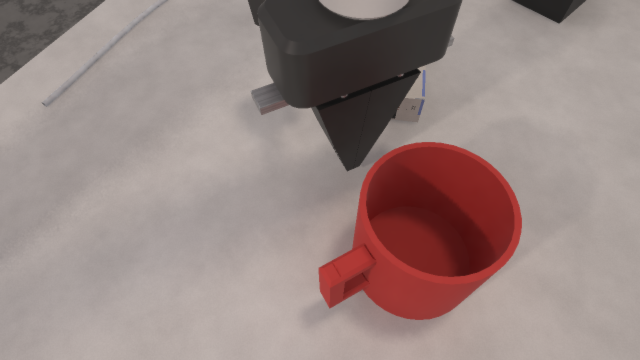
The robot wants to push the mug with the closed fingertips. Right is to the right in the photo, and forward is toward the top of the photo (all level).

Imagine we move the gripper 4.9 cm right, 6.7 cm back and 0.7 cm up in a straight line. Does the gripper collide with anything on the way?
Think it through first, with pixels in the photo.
Path of the gripper's tip: (348, 163) to (427, 240)
Height above the table: 1.1 cm to 1.9 cm
After 2.8 cm, a finger hits the mug at (404, 145).
Answer: Yes
